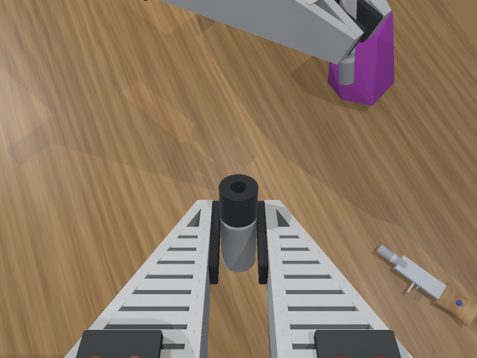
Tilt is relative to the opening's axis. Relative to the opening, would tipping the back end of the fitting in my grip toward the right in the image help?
Yes

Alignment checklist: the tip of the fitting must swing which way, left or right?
left

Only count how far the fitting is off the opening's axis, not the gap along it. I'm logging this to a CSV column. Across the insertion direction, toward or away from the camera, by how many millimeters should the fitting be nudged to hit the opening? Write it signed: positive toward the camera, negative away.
26

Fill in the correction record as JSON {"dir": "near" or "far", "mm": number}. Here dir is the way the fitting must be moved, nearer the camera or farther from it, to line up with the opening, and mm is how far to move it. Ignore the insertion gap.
{"dir": "near", "mm": 26}

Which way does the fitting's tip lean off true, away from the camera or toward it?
Toward

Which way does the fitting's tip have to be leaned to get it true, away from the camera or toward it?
Away

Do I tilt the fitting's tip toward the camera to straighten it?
No.

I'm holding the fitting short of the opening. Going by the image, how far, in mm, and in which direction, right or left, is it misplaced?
29 mm, right

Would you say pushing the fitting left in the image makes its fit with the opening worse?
No

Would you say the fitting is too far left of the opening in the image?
No
